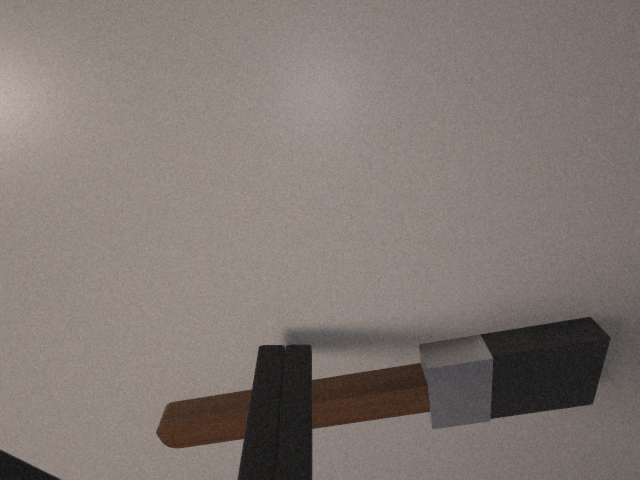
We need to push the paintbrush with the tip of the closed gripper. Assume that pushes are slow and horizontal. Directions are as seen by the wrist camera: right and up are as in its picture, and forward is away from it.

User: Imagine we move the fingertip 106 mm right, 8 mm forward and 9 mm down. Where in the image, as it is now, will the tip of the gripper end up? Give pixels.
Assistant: (537, 368)

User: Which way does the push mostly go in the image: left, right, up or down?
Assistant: right

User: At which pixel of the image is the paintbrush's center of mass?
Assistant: (409, 390)

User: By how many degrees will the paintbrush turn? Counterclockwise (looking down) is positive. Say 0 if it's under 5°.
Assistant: -20

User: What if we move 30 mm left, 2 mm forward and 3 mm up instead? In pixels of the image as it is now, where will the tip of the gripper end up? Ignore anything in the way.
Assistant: (212, 345)

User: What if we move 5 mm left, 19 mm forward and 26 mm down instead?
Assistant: (279, 396)
